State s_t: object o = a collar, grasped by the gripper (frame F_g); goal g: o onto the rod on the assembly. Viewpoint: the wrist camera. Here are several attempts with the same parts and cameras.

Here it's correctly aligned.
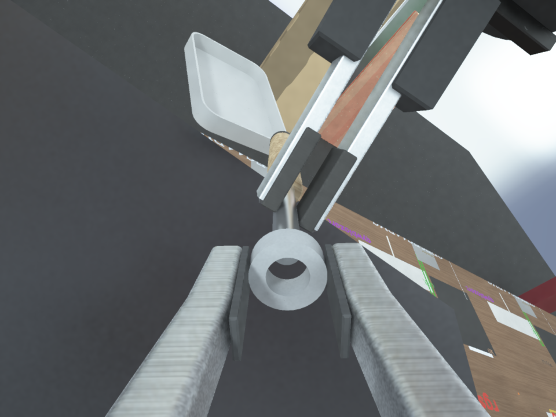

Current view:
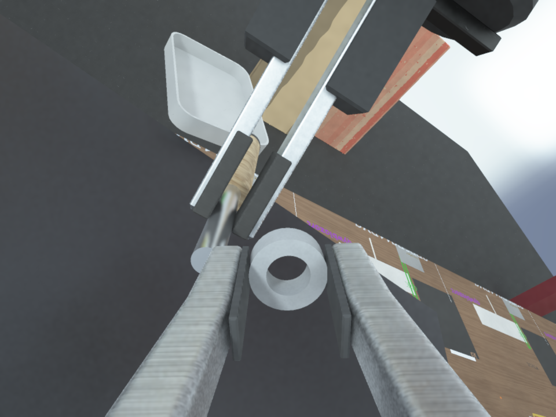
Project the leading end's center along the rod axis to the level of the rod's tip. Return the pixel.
(286, 260)
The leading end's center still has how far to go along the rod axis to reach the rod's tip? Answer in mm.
1 mm
